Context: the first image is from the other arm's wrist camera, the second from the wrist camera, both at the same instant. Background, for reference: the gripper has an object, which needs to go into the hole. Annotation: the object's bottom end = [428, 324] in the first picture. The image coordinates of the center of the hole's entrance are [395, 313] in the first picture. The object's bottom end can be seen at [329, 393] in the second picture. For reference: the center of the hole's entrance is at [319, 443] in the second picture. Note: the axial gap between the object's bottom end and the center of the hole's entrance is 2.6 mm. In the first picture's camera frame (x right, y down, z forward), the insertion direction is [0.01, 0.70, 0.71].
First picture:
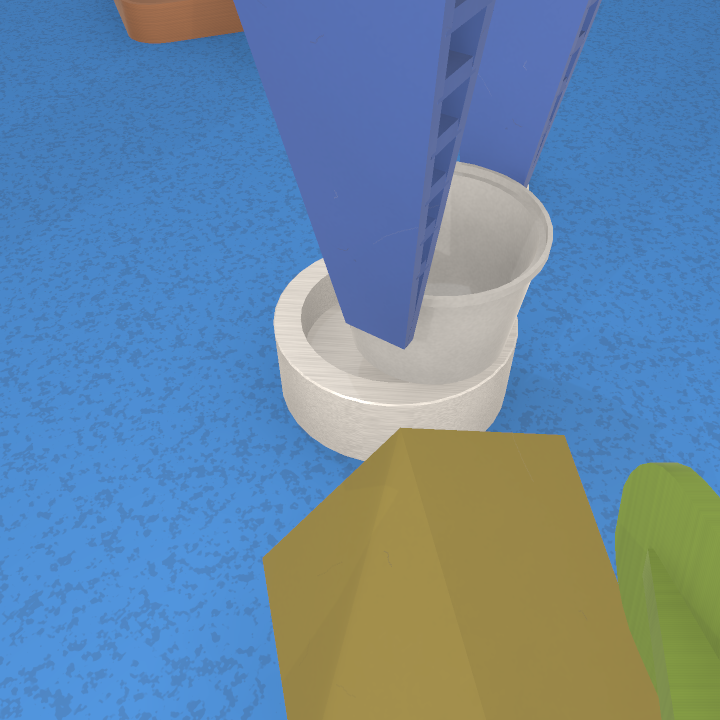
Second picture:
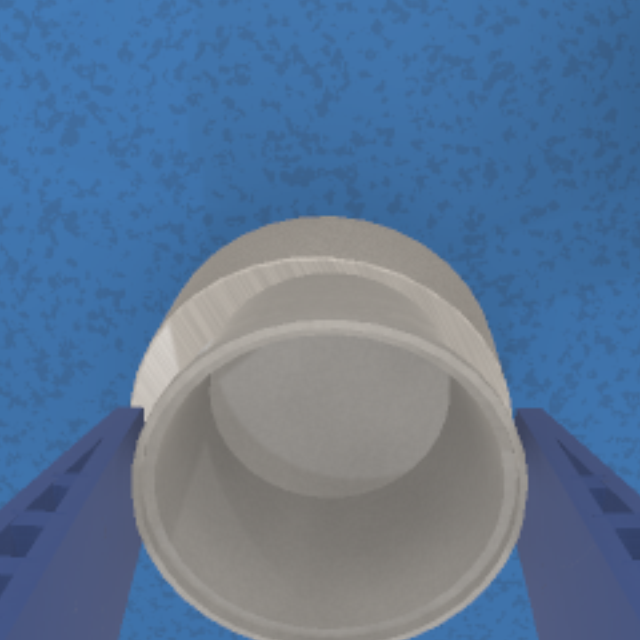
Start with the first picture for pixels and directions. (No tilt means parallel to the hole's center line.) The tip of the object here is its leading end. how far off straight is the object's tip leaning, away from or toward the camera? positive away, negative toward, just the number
+3.1°

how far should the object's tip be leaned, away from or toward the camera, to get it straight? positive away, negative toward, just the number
-3.1°

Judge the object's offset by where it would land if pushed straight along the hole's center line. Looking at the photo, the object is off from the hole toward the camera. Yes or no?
Yes

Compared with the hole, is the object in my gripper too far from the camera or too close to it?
It's too close to the camera.

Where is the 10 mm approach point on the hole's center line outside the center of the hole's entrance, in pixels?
[396, 282]

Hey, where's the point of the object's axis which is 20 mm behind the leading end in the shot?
[434, 261]

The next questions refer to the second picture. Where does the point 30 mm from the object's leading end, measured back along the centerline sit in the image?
[329, 505]

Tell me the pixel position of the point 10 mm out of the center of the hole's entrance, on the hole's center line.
[315, 478]

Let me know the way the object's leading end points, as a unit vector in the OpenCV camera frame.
[0.01, -0.42, 0.91]

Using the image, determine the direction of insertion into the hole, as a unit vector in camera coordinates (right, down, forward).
[0.06, -0.44, 0.90]

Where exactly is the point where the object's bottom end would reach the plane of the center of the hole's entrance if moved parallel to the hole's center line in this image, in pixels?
[330, 385]

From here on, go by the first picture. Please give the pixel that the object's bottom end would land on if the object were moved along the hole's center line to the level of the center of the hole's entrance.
[427, 332]

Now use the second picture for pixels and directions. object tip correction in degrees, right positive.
2.6

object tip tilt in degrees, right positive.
-2.6
